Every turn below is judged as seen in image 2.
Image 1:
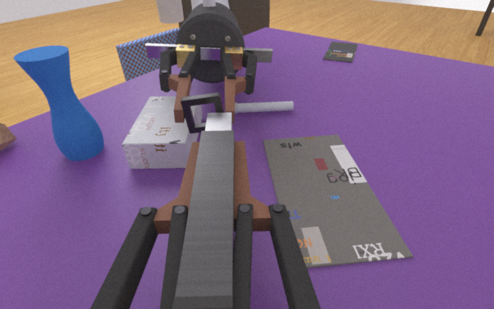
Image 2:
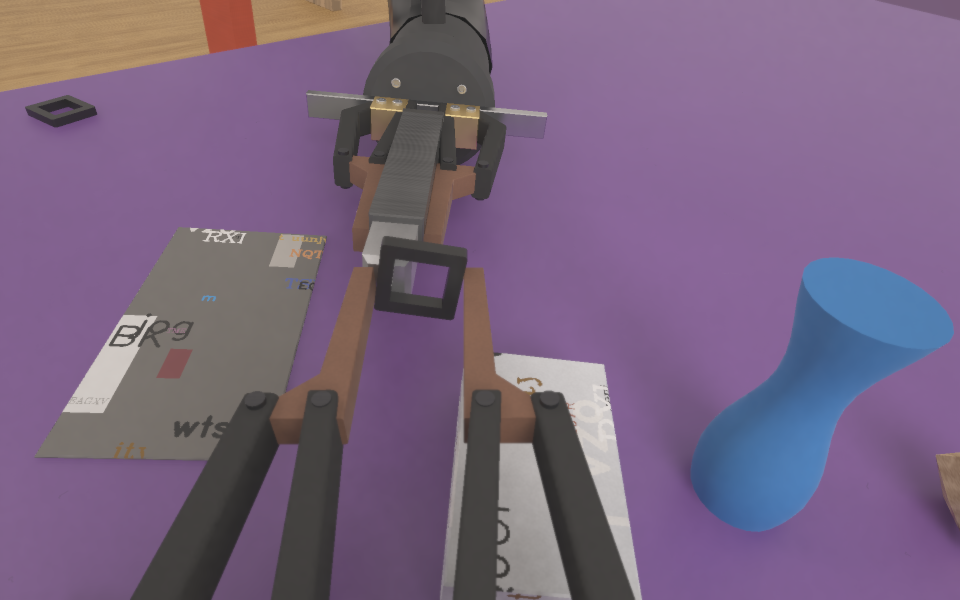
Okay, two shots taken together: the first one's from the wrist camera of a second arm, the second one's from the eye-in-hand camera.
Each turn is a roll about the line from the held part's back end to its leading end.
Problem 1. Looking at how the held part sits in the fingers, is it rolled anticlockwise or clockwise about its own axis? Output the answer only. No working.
clockwise
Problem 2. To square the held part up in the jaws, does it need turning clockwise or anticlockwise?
anticlockwise
